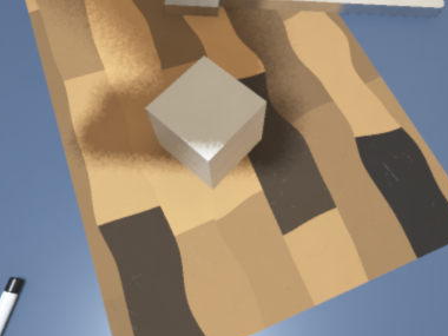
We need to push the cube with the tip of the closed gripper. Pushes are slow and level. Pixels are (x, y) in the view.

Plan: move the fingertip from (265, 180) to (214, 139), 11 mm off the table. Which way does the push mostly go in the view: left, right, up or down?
left

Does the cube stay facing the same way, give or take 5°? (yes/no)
yes
